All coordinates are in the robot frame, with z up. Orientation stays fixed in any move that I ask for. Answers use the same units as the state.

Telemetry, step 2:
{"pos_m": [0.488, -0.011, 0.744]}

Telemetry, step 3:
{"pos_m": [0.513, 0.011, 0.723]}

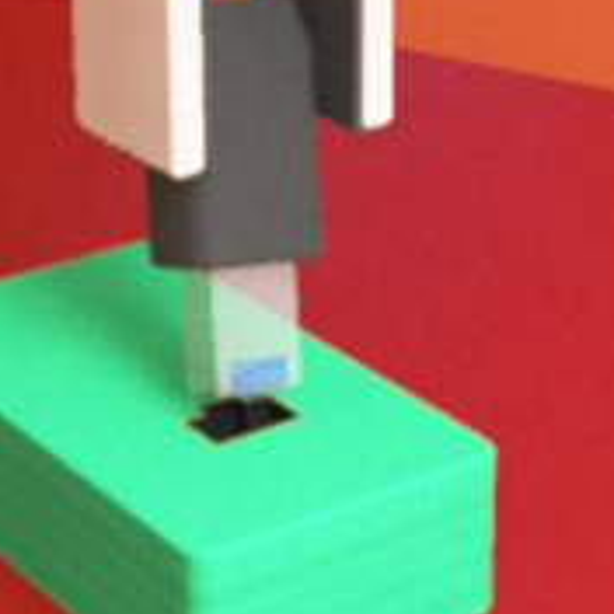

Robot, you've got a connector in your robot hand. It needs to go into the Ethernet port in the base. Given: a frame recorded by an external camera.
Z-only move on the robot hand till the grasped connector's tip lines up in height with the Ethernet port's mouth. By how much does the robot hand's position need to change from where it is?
[0.000, 0.000, -0.004]

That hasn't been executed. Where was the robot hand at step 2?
[0.488, -0.011, 0.744]
